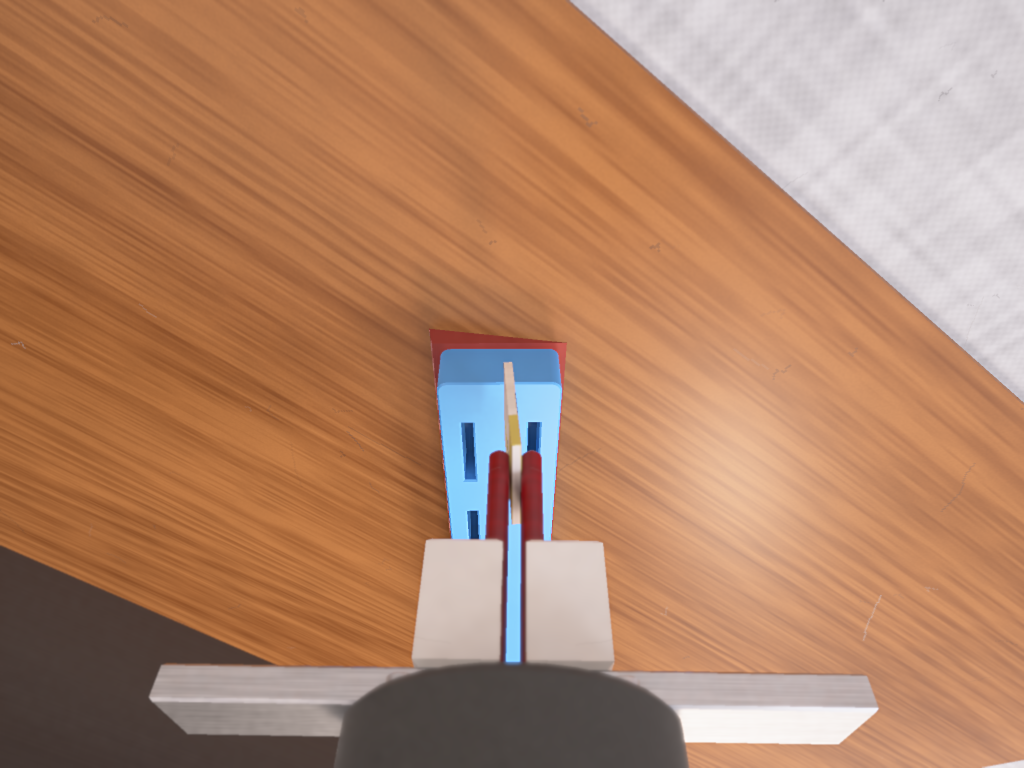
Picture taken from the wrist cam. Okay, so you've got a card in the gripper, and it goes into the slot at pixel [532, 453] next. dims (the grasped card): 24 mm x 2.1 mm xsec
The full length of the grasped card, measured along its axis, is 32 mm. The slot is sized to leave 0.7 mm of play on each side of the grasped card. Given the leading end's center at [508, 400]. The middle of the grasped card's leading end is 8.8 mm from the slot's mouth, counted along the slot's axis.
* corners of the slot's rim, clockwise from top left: [527, 423], [540, 423], [537, 480], [526, 480]
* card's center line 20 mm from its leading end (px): [512, 450]
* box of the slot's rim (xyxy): [526, 423, 540, 480]
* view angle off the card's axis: 36 deg
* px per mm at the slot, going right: 3.3
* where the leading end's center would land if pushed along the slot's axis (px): [507, 378]
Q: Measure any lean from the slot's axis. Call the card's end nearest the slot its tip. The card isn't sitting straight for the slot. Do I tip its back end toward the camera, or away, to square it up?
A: Away
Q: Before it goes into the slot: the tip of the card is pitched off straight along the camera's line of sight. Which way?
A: Away from the lens
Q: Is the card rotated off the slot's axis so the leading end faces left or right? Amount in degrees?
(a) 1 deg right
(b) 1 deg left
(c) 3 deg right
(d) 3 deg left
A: d
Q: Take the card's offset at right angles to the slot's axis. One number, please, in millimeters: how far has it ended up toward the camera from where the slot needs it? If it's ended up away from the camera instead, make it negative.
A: +30 mm
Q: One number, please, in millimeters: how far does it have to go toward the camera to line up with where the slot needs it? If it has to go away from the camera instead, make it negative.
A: -30 mm
